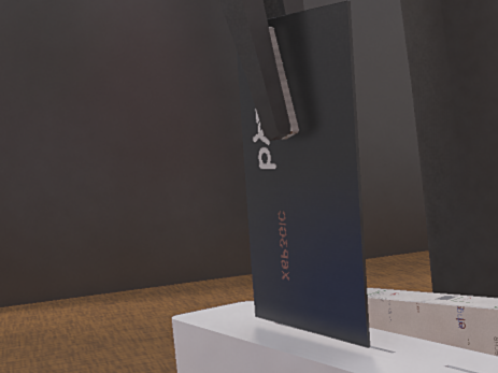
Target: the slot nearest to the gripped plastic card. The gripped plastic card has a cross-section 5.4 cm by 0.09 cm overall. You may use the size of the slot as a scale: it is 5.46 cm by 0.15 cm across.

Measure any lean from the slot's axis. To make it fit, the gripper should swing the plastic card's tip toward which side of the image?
Right

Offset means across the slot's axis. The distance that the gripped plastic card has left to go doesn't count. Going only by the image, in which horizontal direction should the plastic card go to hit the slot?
Rightward
